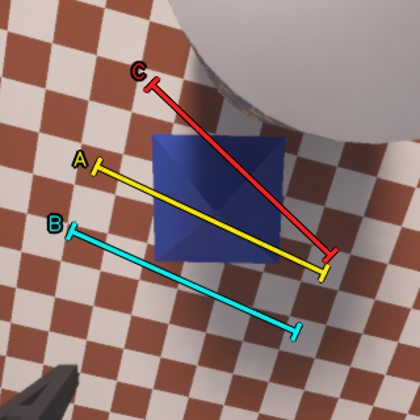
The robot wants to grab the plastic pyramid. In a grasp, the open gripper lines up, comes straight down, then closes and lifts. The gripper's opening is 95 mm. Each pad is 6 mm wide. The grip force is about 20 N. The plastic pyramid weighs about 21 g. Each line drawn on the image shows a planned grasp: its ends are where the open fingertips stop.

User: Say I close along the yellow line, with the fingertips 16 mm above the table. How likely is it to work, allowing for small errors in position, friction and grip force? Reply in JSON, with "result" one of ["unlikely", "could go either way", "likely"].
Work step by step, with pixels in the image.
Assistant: Open fingertips: (96, 166) and (324, 273)
Way in: clear.
The fingers overlap it by 7 mm from their tips.
They meet a corner or a slope.
That's too steep for friction to hold.
Answer: {"result": "unlikely"}
